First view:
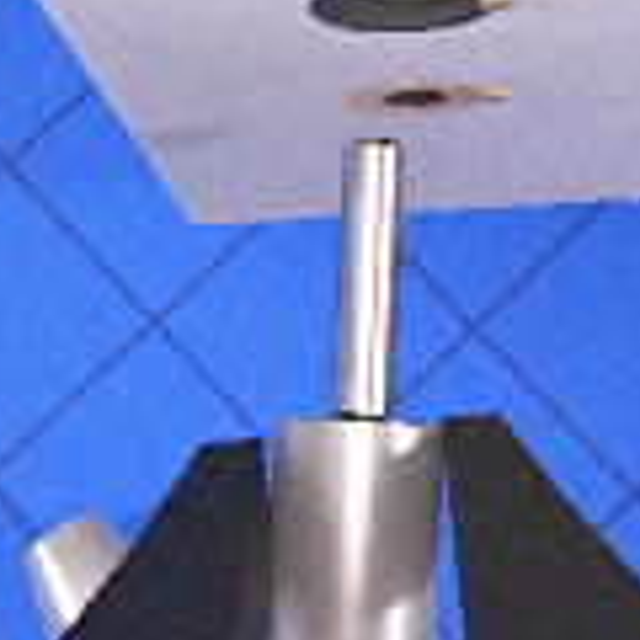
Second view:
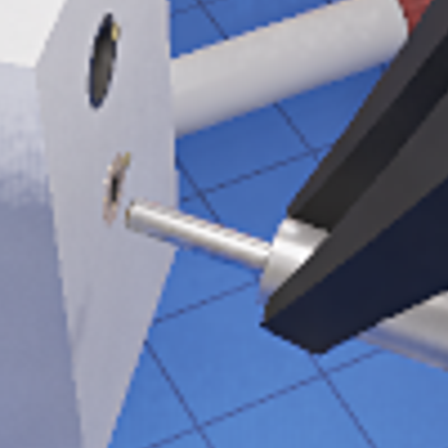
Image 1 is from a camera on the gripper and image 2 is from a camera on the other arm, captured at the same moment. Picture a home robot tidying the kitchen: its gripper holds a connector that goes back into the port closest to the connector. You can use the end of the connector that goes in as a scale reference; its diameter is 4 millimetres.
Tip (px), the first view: (374, 140)
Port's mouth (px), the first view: (414, 98)
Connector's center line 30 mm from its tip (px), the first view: (350, 612)
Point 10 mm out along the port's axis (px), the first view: (423, 250)
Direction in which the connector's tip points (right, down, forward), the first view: [0.05, -0.99, 0.10]
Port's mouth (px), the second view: (114, 189)
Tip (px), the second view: (128, 211)
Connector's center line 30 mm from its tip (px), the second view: (369, 295)
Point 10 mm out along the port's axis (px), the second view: (196, 203)
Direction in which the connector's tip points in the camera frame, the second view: [-0.94, -0.33, 0.07]
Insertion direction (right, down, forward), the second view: [-0.98, -0.17, 0.09]
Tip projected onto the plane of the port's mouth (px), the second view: (107, 208)
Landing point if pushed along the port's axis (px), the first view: (372, 102)

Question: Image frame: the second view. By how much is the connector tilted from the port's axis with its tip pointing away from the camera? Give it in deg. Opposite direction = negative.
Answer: -1

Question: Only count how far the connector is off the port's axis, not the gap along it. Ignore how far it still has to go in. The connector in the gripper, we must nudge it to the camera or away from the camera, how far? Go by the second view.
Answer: Away from the camera, 1.6 mm.

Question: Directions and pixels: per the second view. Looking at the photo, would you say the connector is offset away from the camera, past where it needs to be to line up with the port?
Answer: No

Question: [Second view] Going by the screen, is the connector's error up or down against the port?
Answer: The error is down on the screen.

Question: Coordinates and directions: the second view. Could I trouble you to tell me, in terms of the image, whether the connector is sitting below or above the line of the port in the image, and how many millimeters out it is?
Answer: Below, 2.3 mm

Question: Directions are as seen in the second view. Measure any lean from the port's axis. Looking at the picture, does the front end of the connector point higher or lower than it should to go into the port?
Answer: higher

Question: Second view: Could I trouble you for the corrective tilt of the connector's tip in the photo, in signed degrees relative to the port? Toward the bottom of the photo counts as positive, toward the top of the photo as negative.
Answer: +9°

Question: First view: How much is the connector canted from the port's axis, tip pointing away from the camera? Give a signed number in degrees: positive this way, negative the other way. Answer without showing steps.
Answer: -7

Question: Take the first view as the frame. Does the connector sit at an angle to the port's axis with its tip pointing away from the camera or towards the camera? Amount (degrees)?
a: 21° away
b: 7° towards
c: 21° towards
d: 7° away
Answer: b

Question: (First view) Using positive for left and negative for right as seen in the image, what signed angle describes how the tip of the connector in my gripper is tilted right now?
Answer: -6°

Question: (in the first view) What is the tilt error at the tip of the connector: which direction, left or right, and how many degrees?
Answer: Right, 6°
